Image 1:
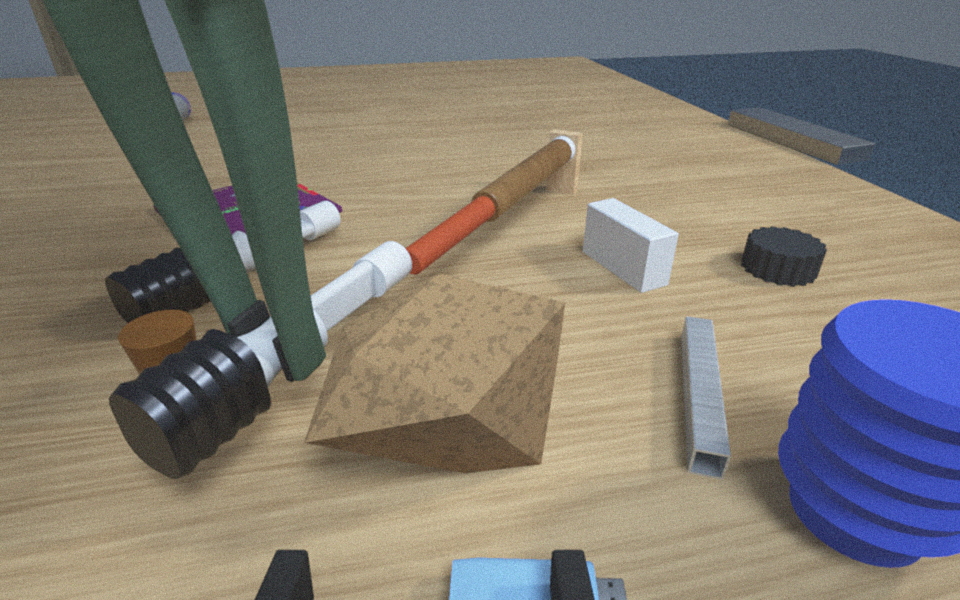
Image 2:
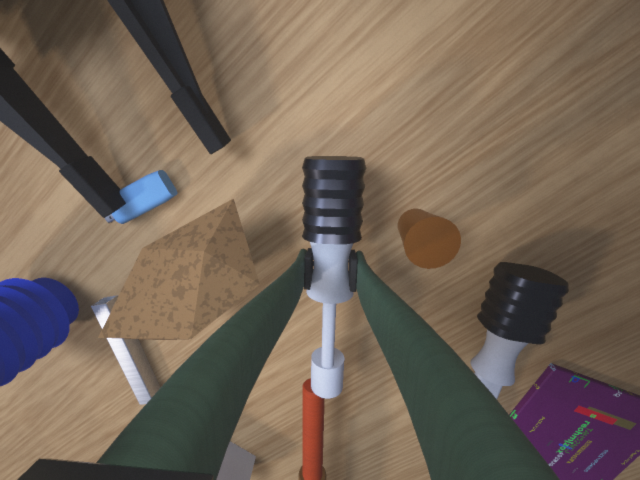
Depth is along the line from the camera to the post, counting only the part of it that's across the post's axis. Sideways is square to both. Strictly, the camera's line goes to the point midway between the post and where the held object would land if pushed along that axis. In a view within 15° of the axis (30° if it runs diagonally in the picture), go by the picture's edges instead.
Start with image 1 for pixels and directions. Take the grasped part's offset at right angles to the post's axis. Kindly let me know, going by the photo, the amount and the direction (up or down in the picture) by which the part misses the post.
Up, 4.2 mm
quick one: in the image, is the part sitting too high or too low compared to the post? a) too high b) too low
a
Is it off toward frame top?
Yes
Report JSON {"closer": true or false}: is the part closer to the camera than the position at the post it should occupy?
{"closer": false}
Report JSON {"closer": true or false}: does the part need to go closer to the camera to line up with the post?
{"closer": true}
